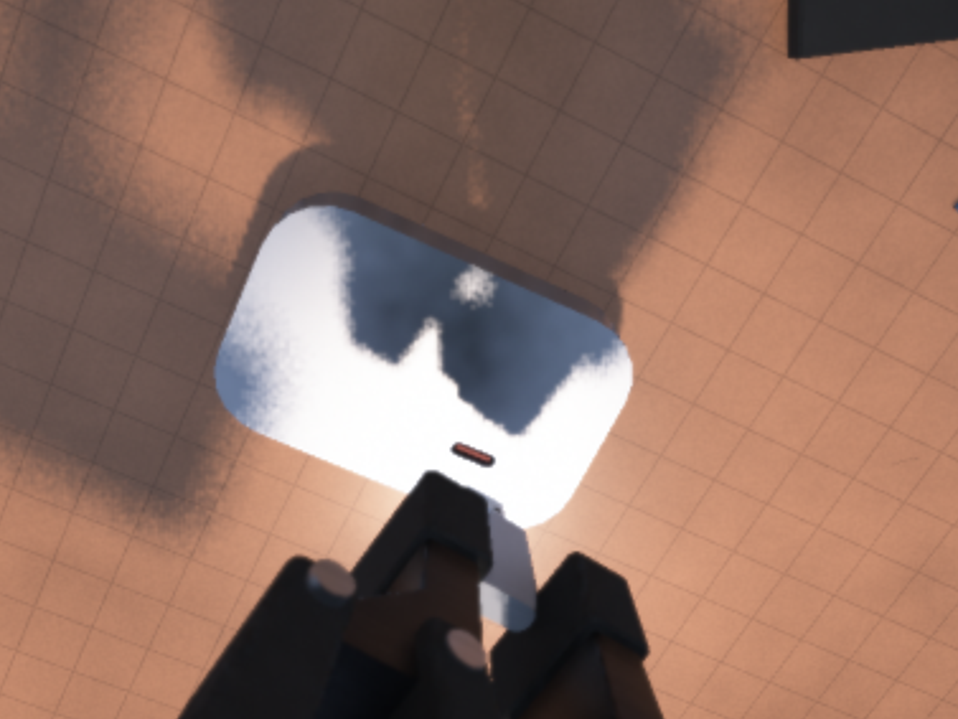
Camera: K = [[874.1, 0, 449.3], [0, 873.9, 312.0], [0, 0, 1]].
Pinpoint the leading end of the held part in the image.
(482, 498)
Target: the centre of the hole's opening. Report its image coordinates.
(473, 455)
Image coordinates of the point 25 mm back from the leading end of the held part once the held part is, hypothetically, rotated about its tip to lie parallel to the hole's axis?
(491, 595)
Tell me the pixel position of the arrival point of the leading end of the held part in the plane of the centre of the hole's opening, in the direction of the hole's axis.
(477, 453)
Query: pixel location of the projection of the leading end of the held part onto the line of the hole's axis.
(476, 500)
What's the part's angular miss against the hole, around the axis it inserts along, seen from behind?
8 degrees clockwise
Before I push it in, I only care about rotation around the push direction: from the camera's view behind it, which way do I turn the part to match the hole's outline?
Counterclockwise
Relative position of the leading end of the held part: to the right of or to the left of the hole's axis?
right
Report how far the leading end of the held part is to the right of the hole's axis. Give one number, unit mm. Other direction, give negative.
0.9
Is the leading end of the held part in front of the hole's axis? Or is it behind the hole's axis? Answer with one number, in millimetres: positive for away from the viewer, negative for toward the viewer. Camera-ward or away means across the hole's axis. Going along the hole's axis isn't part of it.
-0.3
